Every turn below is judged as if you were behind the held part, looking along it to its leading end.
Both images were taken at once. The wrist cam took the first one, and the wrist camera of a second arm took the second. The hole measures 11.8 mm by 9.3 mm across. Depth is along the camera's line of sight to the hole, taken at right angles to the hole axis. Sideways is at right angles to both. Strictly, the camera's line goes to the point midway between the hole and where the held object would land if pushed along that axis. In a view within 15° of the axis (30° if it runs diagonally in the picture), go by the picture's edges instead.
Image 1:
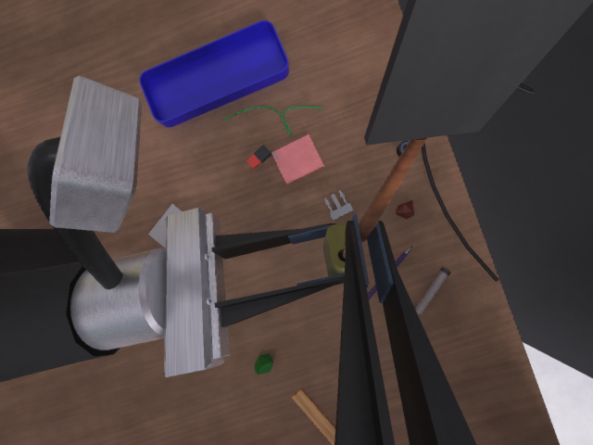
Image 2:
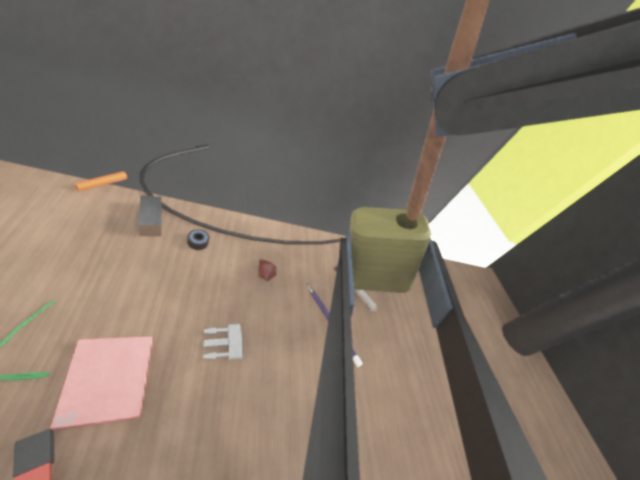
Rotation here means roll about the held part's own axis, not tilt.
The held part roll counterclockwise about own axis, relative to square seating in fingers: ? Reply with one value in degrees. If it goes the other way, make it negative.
8
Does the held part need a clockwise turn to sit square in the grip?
Yes
